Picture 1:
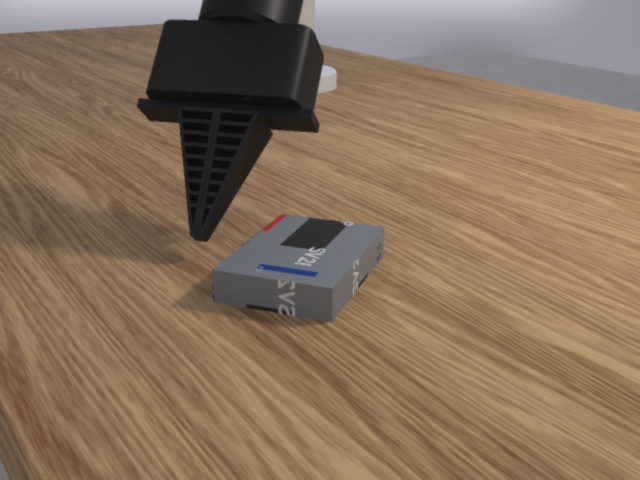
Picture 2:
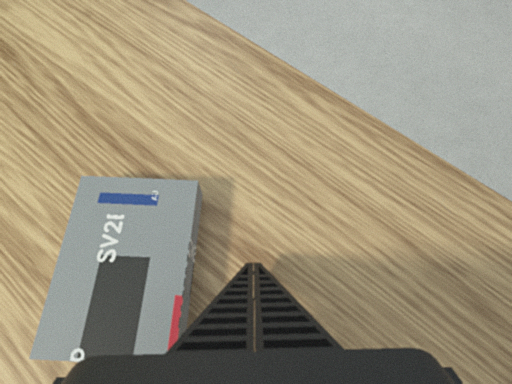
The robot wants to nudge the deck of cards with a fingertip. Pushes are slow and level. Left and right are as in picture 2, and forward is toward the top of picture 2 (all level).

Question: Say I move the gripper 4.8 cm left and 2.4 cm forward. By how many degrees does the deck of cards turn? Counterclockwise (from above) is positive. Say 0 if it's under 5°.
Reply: 17

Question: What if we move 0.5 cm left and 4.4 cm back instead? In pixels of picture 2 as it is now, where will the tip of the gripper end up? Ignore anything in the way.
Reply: (242, 378)
